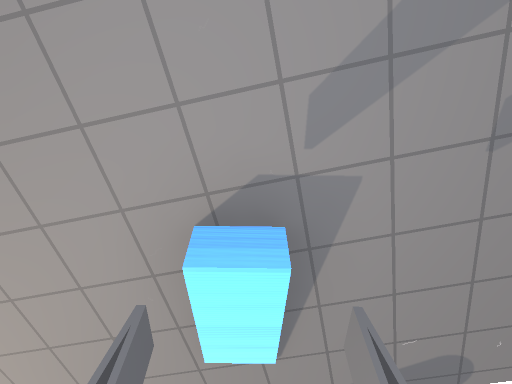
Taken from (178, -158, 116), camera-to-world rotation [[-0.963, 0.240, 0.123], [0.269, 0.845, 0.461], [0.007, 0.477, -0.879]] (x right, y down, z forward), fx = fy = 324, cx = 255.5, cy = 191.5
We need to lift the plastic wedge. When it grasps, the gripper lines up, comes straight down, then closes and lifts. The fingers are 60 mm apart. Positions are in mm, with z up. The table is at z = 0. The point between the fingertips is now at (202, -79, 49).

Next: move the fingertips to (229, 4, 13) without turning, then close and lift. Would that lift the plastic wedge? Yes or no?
No
